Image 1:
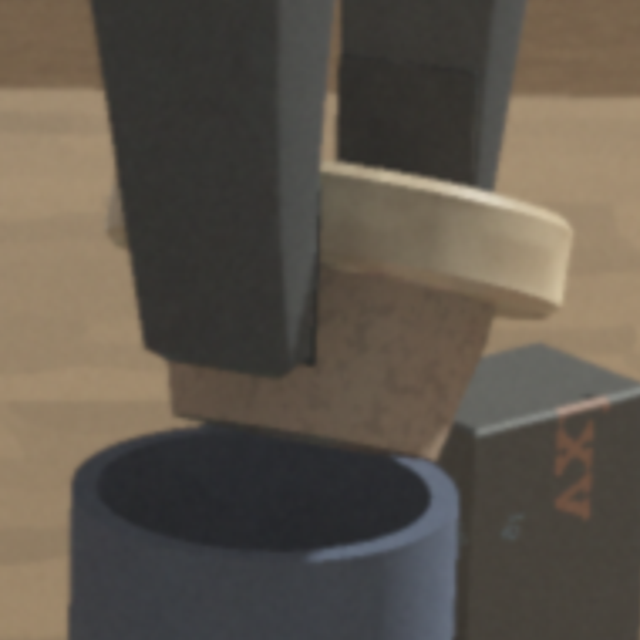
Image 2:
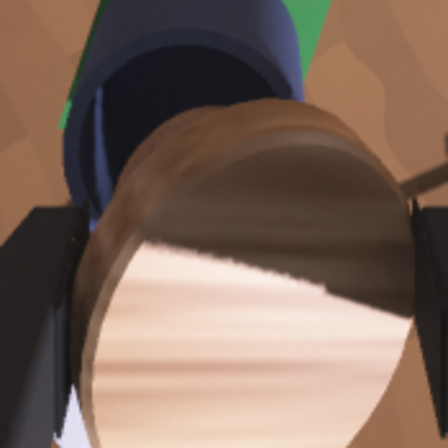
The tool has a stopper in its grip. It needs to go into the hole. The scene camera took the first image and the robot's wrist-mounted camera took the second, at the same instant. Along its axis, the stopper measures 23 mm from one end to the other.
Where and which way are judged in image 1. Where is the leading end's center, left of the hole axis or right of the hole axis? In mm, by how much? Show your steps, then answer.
Leading end at [302, 437], hole at [263, 489]
Gap along the axis ≈ 4.9 mm
Pushed straight in, it lands at [301, 488]
Its miss has a component of 37.7 px right
Scale that way ≈ 11.07 px/mm
Offset = 37.7 / 11.07 = 3.4 mm
Final answer: 3.4 mm right

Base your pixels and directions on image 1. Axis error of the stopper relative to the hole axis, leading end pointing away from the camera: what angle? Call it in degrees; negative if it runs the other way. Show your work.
If it were straight, the stopper would be seen about 70° from end-on
It's seen about 92° from end-on
Its tail end leans 92 - 70 = 22° away from the camera, so its leading end points towards the camera
Final answer: -22

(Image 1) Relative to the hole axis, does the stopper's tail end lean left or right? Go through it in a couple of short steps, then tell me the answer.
Leading end at [302, 437]
20 mm back along its center line: [339, 220]
If it were straight, that would be at [309, 227]
The difference has a component of 29.9 px right
At about 11.16 px/mm, that's 29.9 / 11.16 = 2.7 mm
Its tail end leans asin(2.7 / 20) = 8° that way, so its leading end points left
Final answer: Right
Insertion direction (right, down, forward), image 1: [0.00, 0.96, 0.28]
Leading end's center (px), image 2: [196, 196]
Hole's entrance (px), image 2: [185, 151]
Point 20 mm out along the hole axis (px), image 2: [173, 259]
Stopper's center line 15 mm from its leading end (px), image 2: [238, 275]
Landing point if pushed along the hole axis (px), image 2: [198, 172]
